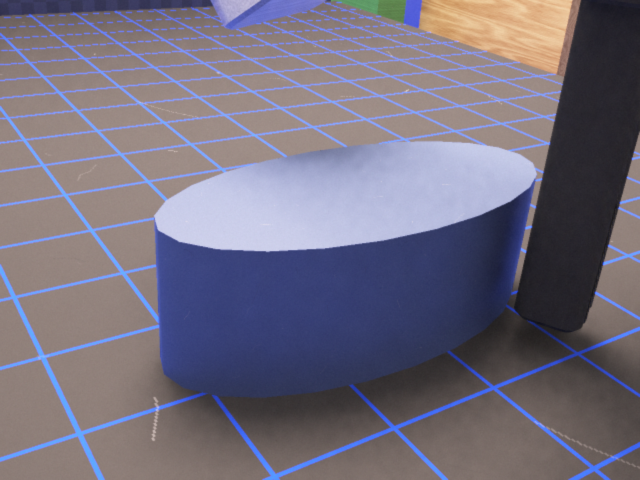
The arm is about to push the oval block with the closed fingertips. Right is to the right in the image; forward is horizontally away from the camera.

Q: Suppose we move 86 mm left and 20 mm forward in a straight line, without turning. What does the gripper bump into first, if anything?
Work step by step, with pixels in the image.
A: Path of the gripper's tip: (552, 311) to (274, 263)
Height above the table: 9 mm to 9 mm
After 6 mm, a finger hits the oval block at (528, 187).
Answer: The oval block
